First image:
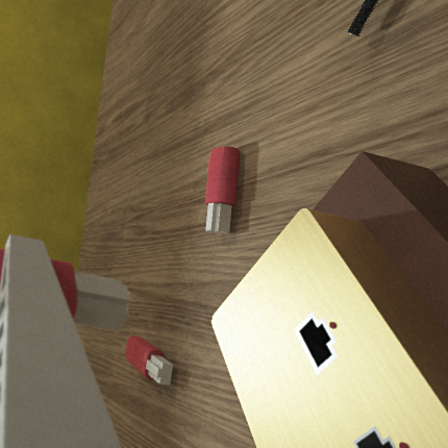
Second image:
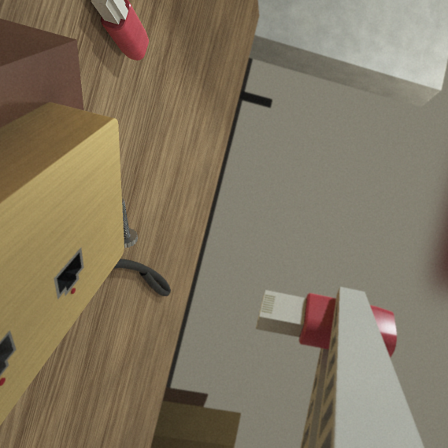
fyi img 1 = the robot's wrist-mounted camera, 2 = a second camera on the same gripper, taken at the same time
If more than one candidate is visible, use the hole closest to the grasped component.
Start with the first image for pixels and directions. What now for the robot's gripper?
It's lined up and straight, so push it straight in.
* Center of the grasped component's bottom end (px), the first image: (121, 305)
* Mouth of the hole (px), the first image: (314, 342)
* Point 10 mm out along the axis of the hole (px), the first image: (284, 336)
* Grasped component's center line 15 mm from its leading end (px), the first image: (69, 295)
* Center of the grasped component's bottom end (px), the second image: (260, 309)
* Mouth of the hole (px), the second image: (69, 272)
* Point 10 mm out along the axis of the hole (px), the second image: (103, 279)
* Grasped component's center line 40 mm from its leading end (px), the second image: (372, 330)
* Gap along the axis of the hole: 60.4 mm
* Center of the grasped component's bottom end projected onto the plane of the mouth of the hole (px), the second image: (70, 272)
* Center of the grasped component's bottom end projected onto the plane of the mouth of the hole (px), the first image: (314, 341)
